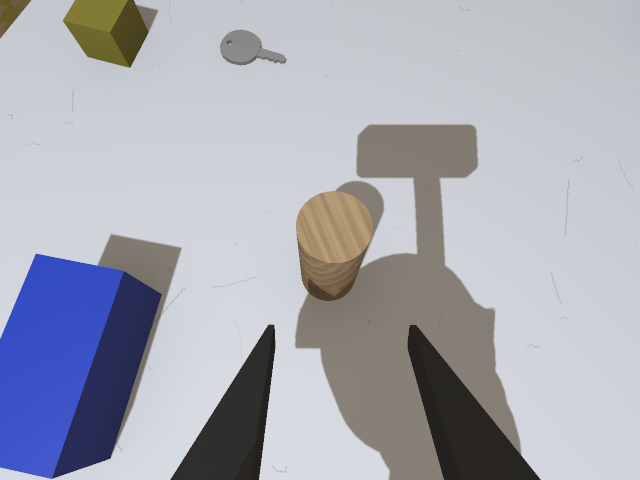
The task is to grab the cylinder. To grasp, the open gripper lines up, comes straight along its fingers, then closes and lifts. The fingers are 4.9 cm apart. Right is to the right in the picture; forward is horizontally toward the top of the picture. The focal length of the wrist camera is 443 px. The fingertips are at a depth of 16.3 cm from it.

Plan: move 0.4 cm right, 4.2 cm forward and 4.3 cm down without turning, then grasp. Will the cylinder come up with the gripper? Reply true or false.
true

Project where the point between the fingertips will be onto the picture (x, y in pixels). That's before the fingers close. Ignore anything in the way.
(342, 257)
